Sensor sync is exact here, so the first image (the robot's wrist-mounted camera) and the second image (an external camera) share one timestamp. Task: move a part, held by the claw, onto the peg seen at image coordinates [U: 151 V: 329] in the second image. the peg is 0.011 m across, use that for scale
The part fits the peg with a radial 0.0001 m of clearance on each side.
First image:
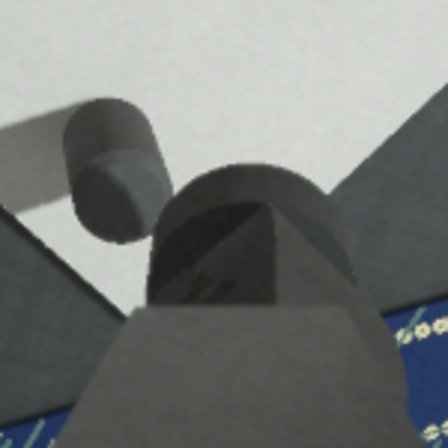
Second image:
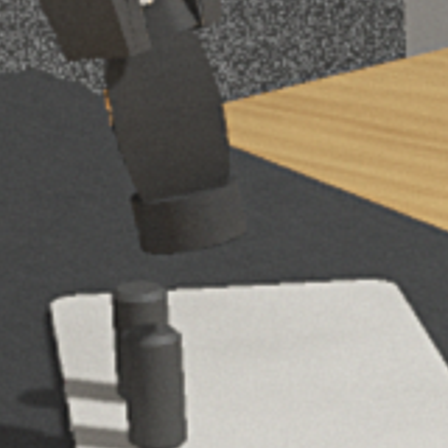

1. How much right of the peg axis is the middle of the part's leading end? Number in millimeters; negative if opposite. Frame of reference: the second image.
8.7

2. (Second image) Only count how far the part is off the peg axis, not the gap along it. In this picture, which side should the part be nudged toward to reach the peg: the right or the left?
It should be nudged toward the left.

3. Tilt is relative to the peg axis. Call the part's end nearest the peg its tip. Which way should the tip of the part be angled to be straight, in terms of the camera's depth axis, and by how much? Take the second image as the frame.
Away from the camera, 3.6°

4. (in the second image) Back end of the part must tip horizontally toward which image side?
Right

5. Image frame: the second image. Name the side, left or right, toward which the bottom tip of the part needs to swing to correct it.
left

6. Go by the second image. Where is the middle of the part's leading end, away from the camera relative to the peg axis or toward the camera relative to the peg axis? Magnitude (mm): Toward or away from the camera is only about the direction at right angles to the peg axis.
6.0 mm toward

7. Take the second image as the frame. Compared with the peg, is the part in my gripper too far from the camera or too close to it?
It's too close to the camera.
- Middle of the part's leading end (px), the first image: [250, 253]
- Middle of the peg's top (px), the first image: [124, 200]
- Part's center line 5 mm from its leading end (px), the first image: [250, 276]
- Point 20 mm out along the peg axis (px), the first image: [143, 273]
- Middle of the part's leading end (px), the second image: [194, 239]
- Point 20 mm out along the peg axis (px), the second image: [144, 223]
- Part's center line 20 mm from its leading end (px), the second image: [170, 131]
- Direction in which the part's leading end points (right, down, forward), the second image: [0.22, 0.97, 0.03]
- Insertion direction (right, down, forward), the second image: [0.08, 0.99, 0.11]
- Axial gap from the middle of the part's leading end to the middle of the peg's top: 18.4 mm
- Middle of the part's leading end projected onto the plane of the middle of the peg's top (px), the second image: [200, 338]
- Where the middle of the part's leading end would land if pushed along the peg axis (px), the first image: [221, 189]

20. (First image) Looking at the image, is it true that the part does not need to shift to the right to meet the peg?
Yes

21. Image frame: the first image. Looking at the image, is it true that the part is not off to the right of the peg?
No
